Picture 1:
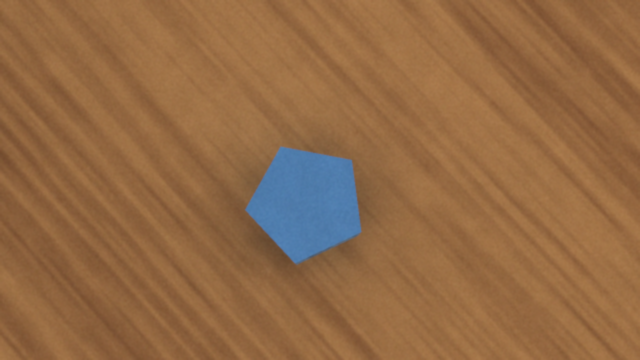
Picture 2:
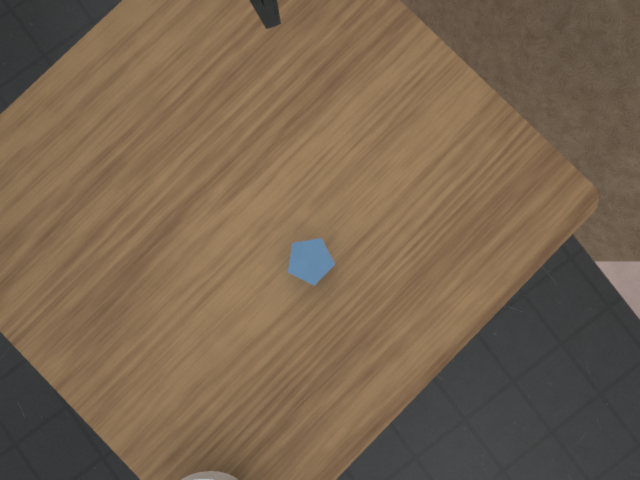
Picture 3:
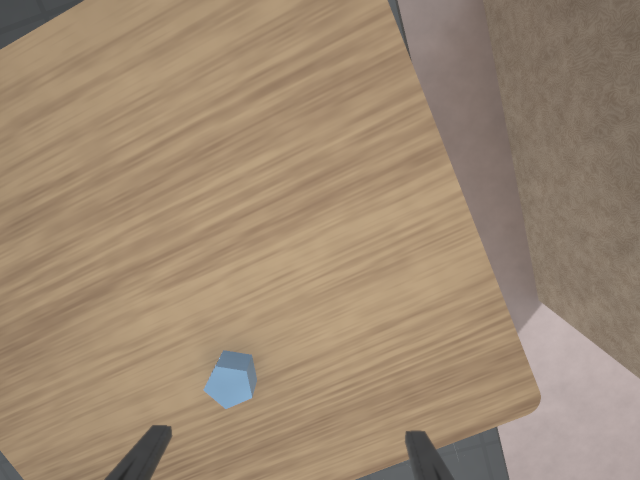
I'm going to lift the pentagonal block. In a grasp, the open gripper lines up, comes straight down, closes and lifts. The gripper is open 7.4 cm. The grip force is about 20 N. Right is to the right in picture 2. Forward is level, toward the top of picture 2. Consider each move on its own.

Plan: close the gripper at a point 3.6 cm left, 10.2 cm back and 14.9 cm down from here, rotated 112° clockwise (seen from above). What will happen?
The fingers miss it, and close on air.

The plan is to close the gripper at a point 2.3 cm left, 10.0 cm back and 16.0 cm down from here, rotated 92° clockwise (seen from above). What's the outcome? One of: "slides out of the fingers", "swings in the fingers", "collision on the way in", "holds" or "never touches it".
holds

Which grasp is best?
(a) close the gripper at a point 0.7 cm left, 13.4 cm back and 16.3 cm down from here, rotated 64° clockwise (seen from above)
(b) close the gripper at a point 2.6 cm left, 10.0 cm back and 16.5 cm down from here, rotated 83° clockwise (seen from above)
(b)
